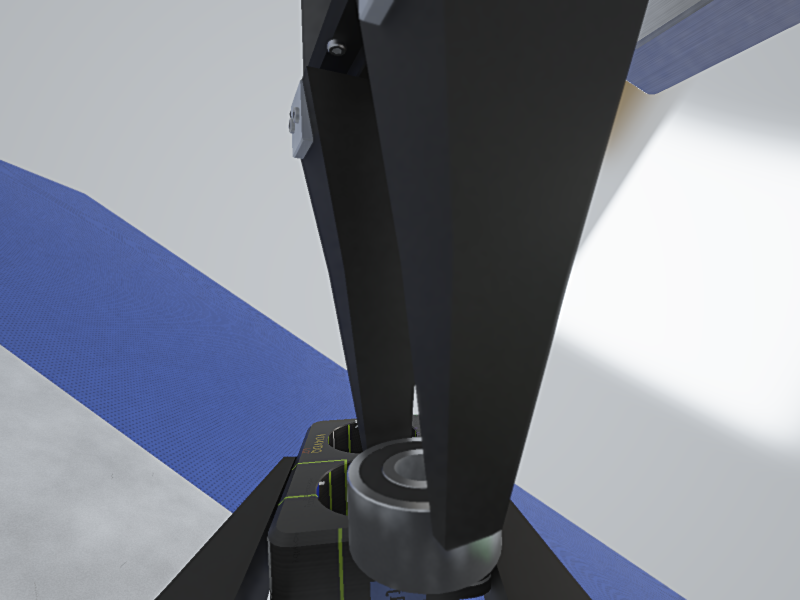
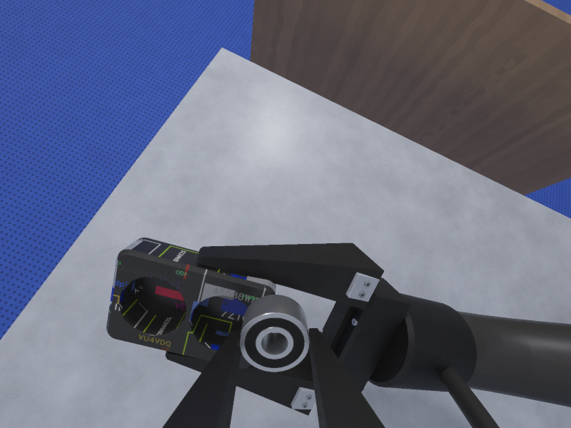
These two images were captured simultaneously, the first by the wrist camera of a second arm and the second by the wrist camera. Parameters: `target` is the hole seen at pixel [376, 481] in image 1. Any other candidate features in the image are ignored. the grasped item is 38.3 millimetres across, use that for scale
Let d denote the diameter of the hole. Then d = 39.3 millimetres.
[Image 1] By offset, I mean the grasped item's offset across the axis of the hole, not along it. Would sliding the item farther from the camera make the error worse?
No
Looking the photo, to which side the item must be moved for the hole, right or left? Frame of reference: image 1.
Left
